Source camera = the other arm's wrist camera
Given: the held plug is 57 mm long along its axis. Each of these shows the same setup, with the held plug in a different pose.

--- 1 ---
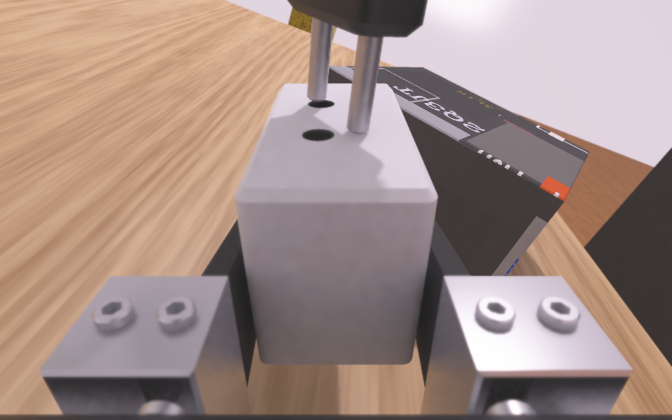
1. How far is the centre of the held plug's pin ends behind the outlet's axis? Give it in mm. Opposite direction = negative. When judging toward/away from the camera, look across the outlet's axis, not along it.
0

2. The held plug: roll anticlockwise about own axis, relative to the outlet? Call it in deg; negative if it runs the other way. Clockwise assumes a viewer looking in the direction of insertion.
+27
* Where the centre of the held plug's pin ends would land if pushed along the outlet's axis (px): [335, 117]
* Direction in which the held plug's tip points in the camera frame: [-0.11, 0.84, 0.53]

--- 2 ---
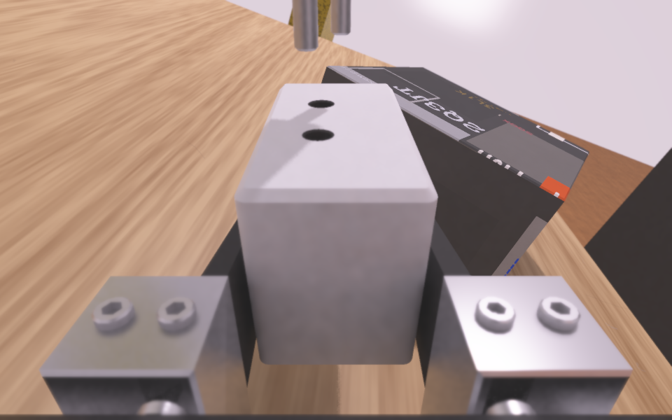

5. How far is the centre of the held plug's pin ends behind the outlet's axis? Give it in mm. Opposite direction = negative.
+6

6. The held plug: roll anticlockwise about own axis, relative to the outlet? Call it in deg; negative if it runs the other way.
-20
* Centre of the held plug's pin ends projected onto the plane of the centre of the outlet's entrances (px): [326, 109]
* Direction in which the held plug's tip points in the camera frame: [0.00, 0.85, 0.53]

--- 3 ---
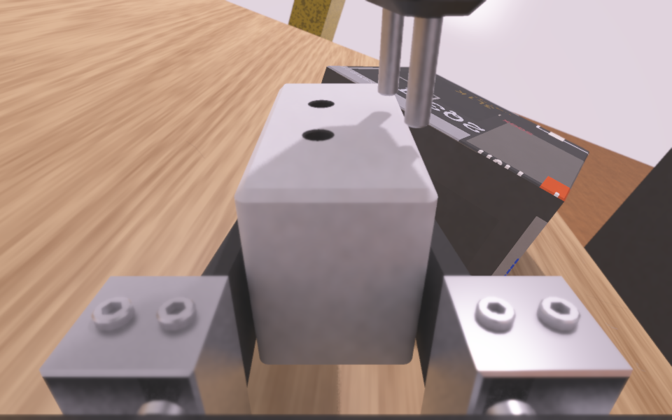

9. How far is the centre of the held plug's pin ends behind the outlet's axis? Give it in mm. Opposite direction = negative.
-4

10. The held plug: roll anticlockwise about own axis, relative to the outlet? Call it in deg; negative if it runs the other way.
+9
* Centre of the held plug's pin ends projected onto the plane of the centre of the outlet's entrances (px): [398, 125]
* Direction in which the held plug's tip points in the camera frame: [0.00, 0.85, 0.53]
